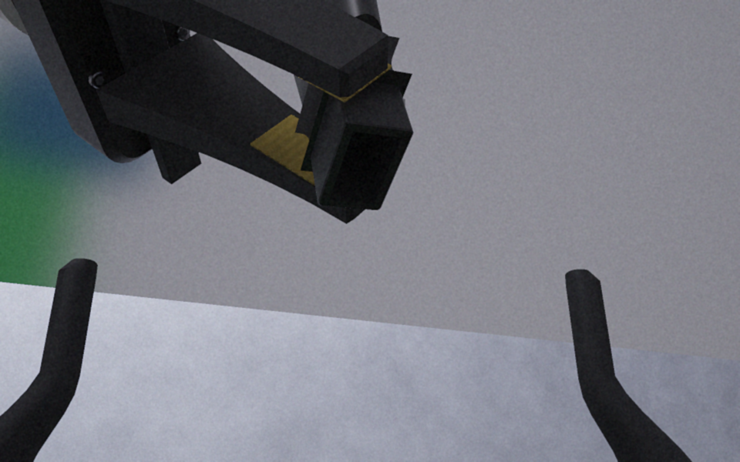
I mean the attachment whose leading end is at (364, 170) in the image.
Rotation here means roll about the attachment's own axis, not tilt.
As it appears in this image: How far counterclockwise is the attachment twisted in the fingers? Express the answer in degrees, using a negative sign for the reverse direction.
-18

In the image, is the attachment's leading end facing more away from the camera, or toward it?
toward
